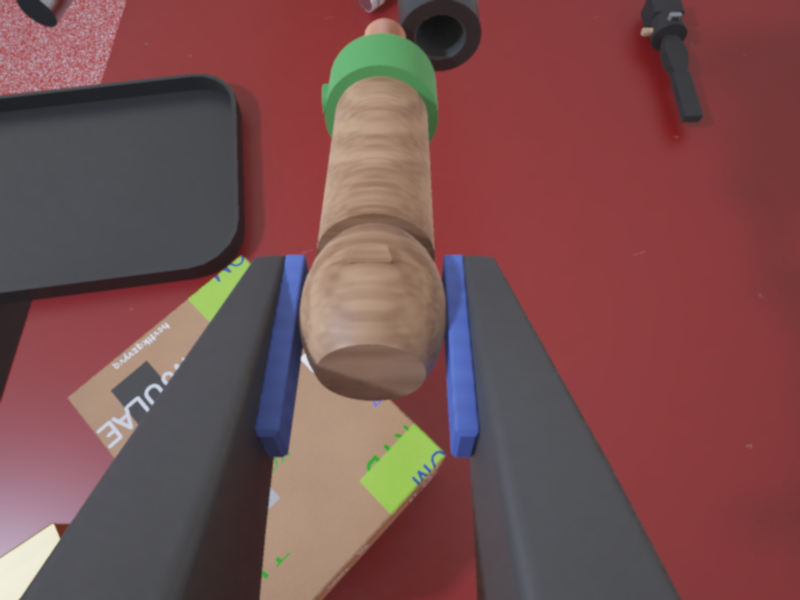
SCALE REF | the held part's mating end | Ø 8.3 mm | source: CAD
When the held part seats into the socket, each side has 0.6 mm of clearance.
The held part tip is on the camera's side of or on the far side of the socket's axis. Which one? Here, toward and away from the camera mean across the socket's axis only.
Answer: Camera's side
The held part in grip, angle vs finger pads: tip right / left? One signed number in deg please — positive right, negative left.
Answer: 0
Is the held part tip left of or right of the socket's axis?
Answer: Left
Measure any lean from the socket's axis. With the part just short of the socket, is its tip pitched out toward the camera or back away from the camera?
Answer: Back away from the camera
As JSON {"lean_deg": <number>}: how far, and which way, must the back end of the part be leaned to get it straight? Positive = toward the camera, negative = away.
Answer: {"lean_deg": -13}
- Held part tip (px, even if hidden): [384, 39]
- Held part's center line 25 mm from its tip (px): [382, 110]
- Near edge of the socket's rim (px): [440, 16]
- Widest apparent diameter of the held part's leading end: 41 px
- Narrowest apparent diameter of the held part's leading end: 39 px
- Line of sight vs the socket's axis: 39°
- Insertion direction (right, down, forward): [-0.02, -0.90, 0.44]
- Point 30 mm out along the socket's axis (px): [448, 156]
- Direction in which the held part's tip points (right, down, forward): [0.00, -0.78, 0.63]
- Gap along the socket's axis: 1.0 mm
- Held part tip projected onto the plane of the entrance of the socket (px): [384, 35]
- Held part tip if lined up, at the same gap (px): [440, 41]
